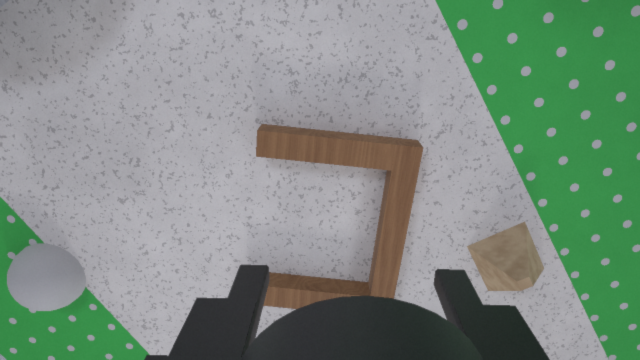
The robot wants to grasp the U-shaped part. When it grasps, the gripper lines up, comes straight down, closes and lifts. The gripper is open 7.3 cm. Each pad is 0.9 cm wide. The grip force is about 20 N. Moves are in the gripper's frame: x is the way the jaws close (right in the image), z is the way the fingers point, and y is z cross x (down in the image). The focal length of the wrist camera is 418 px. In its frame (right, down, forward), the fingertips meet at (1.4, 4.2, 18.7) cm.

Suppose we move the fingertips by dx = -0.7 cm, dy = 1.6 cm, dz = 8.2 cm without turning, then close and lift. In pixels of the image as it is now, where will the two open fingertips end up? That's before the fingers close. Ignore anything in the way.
(277, 222) and (391, 224)

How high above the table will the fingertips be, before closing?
0.2 cm

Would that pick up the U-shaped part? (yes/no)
no

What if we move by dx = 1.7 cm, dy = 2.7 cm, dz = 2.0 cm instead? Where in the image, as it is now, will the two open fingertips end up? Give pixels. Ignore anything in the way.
(309, 296) and (452, 299)

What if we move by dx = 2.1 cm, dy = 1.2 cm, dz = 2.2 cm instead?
(317, 268) and (462, 271)
